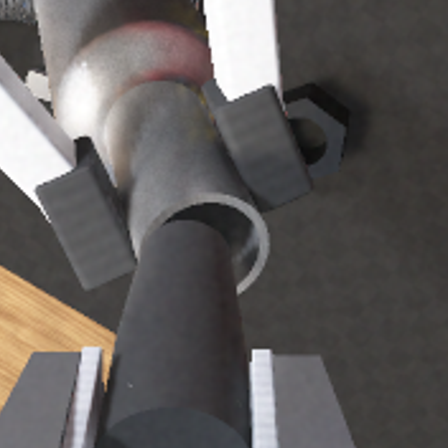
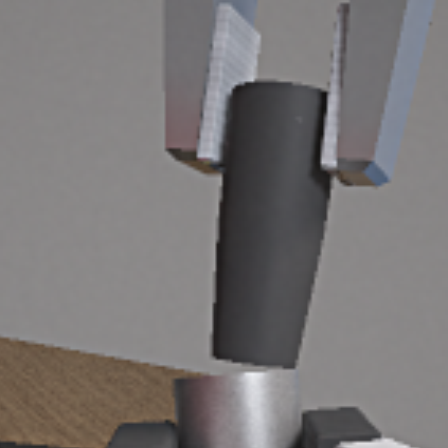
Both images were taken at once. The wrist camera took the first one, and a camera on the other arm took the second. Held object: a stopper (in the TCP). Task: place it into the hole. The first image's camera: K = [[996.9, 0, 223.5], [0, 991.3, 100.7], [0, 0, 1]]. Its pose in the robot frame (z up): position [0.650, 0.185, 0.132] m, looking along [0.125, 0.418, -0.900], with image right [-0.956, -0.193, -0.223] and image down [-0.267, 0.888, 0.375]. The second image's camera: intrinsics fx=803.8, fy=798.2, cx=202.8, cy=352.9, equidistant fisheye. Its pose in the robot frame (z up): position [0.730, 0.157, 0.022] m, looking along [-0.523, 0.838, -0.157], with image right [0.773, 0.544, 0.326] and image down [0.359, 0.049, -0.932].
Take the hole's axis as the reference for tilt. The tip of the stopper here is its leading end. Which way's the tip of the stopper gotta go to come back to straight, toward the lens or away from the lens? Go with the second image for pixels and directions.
Toward

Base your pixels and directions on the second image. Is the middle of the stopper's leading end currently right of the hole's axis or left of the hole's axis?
Right

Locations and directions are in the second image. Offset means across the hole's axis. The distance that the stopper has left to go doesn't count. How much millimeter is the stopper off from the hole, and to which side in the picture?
3 mm to the right

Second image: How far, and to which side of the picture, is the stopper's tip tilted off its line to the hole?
12° to the left

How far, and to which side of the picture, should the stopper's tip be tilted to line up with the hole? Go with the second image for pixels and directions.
12° to the right

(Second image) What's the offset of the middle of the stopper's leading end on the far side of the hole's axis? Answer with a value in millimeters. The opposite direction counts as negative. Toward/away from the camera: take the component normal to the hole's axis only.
-1
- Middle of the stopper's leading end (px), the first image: (186, 259)
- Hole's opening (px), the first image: (204, 251)
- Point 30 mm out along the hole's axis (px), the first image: (251, 373)
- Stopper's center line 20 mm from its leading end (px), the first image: (180, 338)
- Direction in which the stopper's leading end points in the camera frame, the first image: [0.00, -0.40, 0.92]
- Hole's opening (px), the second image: (235, 373)
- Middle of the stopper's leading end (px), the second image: (253, 362)
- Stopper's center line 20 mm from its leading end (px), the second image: (269, 242)
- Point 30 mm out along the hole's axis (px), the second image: (222, 197)
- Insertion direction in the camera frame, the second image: [0.07, 1.00, -0.03]
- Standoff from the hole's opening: 2 mm
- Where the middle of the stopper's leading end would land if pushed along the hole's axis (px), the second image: (254, 372)
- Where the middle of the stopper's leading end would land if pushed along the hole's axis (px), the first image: (183, 253)

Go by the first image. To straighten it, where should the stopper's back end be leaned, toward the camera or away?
It should be leaned away from the camera.

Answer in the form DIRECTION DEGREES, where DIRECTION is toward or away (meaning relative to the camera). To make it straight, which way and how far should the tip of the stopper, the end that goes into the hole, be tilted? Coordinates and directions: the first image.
toward 4
